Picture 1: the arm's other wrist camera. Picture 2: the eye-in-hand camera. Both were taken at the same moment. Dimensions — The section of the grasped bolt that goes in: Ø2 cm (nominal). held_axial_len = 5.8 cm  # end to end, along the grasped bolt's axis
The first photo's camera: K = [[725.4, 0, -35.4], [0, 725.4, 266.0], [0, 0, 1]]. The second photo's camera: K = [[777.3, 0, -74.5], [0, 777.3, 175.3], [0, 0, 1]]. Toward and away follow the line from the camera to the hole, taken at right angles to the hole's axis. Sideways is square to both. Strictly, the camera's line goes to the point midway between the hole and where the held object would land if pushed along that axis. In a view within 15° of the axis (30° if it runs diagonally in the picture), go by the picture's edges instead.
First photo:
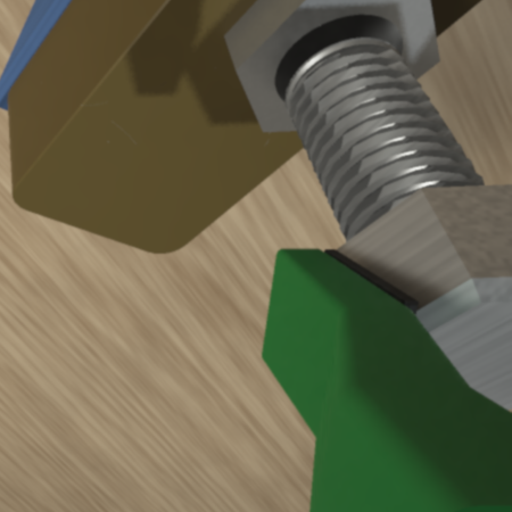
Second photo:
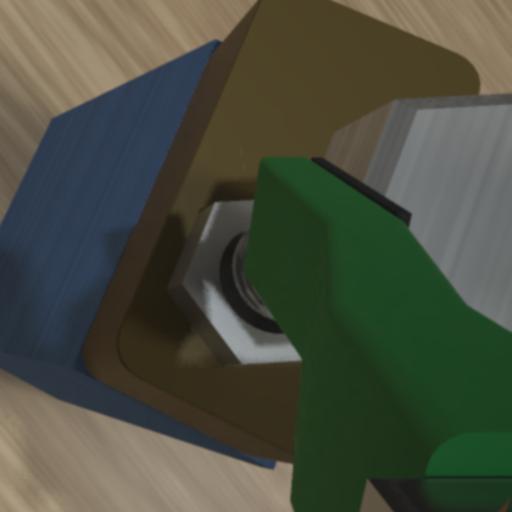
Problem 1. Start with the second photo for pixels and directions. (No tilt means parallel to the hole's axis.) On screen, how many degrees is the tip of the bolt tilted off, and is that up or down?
3°, up

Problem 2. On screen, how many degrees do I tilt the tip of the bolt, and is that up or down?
3°, down

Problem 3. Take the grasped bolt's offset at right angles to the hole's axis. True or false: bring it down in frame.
True

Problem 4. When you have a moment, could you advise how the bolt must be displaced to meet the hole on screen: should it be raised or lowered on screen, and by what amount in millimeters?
Lowered, 1 mm

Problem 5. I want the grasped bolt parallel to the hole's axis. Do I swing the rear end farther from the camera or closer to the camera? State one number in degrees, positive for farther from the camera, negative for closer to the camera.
+1

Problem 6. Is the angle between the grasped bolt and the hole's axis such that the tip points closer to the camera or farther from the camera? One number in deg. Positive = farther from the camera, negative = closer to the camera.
+1

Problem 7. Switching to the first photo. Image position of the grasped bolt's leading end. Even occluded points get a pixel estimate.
[341, 83]

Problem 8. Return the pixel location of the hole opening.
[337, 65]

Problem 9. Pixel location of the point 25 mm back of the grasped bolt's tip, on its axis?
[394, 181]

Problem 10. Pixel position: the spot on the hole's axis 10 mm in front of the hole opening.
[355, 103]

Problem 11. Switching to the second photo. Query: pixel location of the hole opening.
[274, 278]

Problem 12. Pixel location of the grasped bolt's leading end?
[282, 270]

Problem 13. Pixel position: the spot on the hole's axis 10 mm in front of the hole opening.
[298, 269]

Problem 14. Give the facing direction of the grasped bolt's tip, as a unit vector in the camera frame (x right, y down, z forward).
[0.00, 0.22, 0.97]

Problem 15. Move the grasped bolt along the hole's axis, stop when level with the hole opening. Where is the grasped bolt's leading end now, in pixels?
[273, 273]

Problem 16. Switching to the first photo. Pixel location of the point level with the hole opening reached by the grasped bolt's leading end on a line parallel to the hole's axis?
[335, 69]

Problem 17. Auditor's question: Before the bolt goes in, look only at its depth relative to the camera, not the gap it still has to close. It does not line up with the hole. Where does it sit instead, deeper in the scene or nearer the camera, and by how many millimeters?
Deeper in the scene, 1 mm

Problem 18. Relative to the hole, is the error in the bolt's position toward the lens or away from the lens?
Away from the lens
